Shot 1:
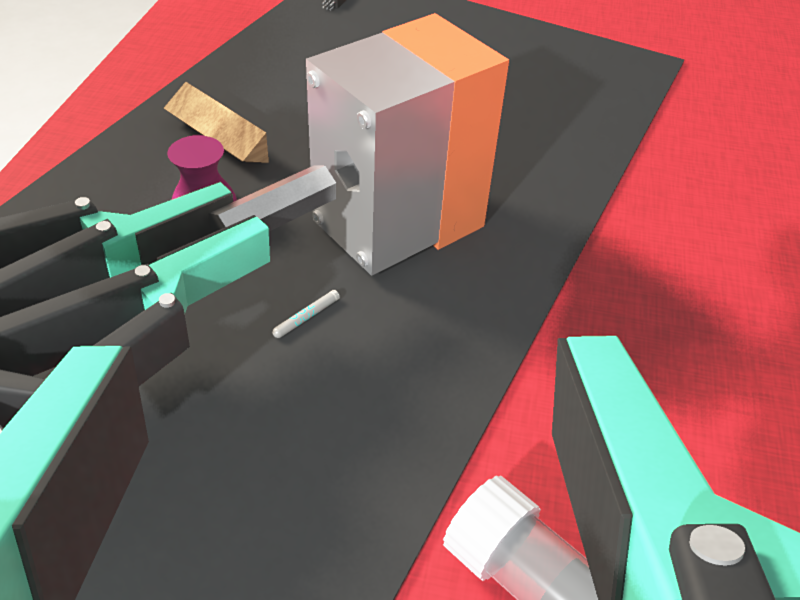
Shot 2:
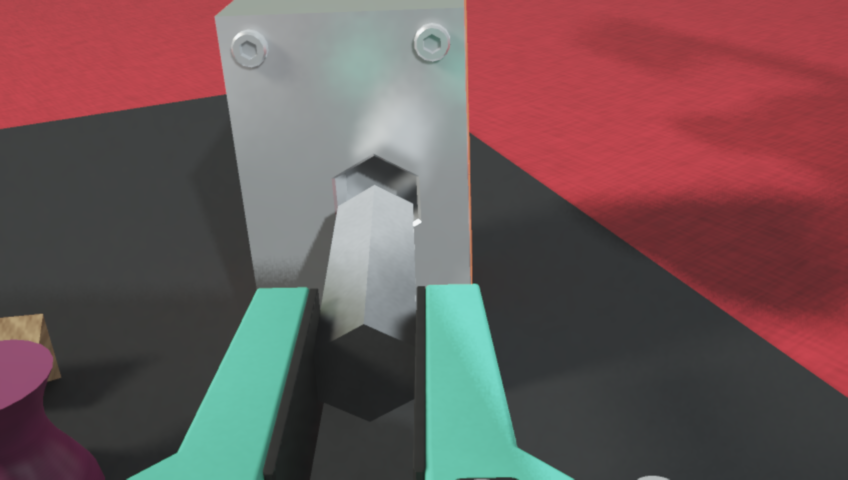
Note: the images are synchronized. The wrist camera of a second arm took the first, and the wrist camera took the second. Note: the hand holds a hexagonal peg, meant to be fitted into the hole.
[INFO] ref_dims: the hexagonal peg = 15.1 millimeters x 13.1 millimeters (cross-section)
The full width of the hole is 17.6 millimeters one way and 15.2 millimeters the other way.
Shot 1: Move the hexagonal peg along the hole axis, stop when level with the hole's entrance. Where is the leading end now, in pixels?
[348, 172]
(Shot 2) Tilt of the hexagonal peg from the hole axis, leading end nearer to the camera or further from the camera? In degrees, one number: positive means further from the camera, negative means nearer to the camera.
2
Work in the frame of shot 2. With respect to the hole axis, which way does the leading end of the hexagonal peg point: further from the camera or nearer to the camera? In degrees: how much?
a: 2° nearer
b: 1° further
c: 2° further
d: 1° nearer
c
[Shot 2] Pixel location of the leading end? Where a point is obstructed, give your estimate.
[376, 224]
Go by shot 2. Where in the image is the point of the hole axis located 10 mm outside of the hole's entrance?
[371, 223]
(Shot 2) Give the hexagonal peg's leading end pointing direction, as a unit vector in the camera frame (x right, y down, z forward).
[-0.02, -0.43, 0.90]
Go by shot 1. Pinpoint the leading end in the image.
[325, 182]
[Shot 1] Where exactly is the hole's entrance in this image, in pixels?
[346, 171]
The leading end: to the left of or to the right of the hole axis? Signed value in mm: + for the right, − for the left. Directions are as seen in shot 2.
0.9
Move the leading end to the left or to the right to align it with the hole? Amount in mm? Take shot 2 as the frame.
0.9 mm left
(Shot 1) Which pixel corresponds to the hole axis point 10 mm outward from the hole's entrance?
[324, 180]
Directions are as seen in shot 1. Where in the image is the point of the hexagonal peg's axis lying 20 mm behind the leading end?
[281, 202]
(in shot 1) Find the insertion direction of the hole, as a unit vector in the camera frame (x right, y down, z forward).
[0.79, -0.42, 0.45]
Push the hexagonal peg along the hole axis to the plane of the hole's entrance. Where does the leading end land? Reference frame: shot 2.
[381, 200]
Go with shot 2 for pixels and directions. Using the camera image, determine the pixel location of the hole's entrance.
[376, 200]
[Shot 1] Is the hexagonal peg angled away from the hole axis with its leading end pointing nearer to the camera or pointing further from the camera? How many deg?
4° further
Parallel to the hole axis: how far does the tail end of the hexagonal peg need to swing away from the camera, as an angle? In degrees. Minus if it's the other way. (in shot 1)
4
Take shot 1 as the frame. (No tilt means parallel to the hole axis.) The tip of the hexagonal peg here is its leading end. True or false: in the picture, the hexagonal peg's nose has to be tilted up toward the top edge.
False
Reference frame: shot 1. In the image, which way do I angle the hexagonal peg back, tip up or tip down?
Tip down
